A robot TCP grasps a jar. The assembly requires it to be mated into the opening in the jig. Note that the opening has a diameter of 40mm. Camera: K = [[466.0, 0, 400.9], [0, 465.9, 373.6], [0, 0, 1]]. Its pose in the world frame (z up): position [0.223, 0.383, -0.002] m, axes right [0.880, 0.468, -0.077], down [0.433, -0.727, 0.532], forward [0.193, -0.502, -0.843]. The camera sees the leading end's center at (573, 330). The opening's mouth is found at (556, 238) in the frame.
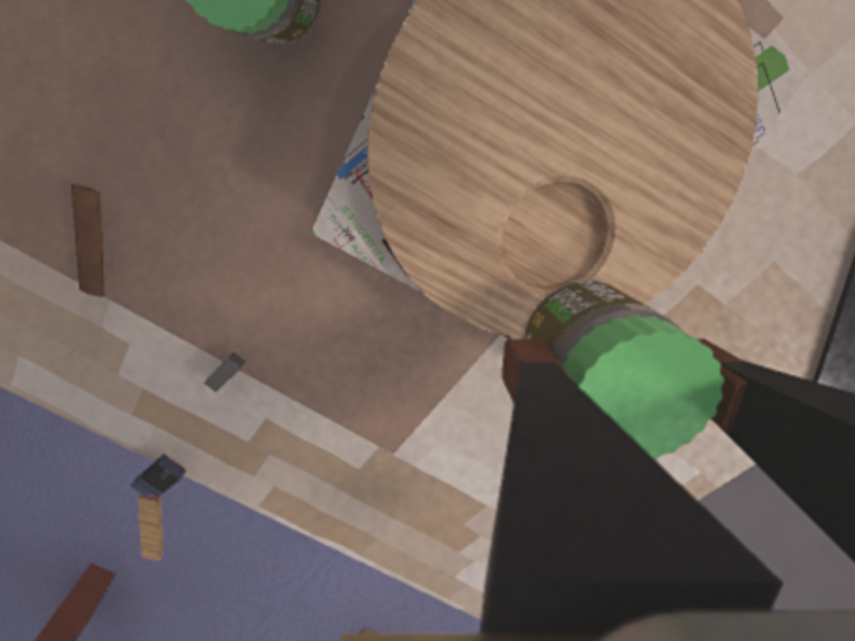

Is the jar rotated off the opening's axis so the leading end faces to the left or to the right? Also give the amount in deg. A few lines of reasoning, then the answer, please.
Leading end at (573, 330)
50 mm back along its center line: (646, 400)
If it were straight, that would be at (646, 400)
The difference has a component of 0.0 px to the left
At about 4.33 px/mm, that's 0.0 / 4.33 = 0.0 mm
Its rear end leans asin(0.0 / 50) = 0° that way
So: 0°
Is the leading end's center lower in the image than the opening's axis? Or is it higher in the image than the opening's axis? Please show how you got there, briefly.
Leading end at (573, 330), opening at (556, 238)
Gap along the axis ≈ 36.0 mm
Pushed straight in, it lands at (543, 301)
Its miss has a component of 63.5 px toward the bottom of the picture
Scale that way ≈ 2.6 px/mm
Offset = 63.5 / 2.6 = 24.4 mm
So: Lower
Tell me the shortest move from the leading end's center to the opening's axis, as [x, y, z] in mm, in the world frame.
[-9.9, 22.1, -3.6]
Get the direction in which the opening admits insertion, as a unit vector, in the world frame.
[0.00, -0.16, -0.99]
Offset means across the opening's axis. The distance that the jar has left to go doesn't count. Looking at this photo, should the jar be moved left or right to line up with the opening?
It should be moved right.
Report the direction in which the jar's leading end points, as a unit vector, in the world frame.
[0.00, -0.16, -0.99]
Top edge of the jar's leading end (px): (581, 283)
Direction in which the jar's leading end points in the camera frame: [0.00, -0.41, 0.91]
